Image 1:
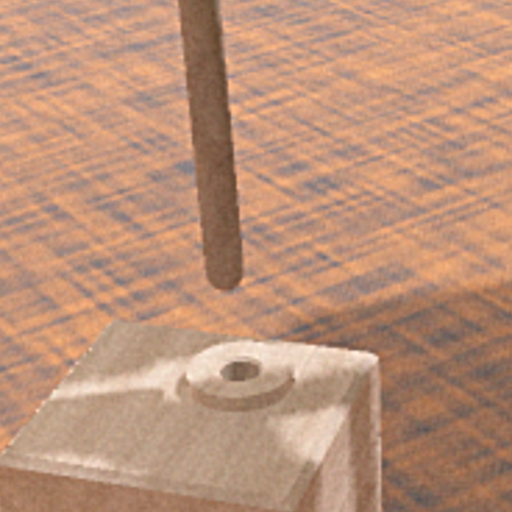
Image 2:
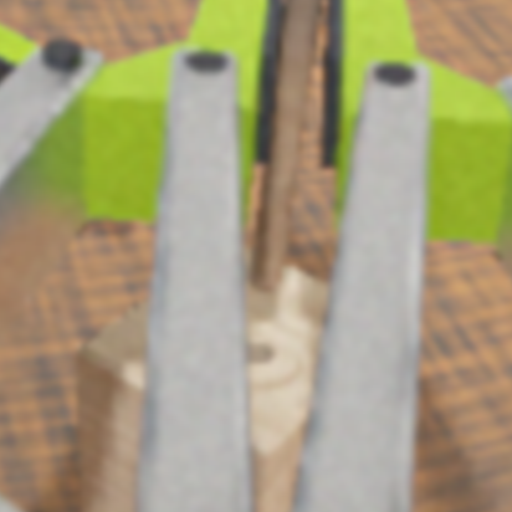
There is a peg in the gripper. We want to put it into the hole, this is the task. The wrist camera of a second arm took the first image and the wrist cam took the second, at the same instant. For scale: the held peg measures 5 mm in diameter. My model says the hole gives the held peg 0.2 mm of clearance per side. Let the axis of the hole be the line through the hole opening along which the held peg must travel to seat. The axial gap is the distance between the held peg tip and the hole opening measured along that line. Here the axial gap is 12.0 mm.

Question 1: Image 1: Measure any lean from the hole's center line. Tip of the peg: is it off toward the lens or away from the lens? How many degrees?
Toward the lens, 4.0°
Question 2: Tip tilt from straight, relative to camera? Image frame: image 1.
4.0° toward the camera.
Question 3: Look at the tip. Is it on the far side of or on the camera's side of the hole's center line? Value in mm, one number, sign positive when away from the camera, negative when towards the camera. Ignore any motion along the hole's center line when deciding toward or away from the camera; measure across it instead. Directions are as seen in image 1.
0.2
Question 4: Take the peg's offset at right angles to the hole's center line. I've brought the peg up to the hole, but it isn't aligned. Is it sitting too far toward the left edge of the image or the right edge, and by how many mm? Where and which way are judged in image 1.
The left edge, 0.9 mm
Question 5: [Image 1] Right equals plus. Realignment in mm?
0.9 mm
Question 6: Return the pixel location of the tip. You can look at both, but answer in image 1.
(226, 288)
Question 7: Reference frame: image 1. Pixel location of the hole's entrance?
(239, 368)
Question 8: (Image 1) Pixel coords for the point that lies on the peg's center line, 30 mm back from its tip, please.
(204, 60)
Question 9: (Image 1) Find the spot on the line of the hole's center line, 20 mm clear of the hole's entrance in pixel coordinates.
(229, 233)
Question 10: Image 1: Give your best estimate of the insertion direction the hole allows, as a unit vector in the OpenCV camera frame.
[0.06, 0.82, 0.56]
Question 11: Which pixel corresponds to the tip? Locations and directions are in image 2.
(262, 287)
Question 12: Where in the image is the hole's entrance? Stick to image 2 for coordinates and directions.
(257, 350)
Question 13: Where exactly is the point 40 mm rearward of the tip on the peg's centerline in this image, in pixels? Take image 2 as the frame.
(296, 59)
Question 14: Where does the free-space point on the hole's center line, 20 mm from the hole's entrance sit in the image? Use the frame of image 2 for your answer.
(262, 249)
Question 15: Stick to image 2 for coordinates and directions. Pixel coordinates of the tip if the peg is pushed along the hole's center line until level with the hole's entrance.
(259, 347)
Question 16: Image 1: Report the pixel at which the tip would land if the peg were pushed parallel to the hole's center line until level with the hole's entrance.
(232, 368)
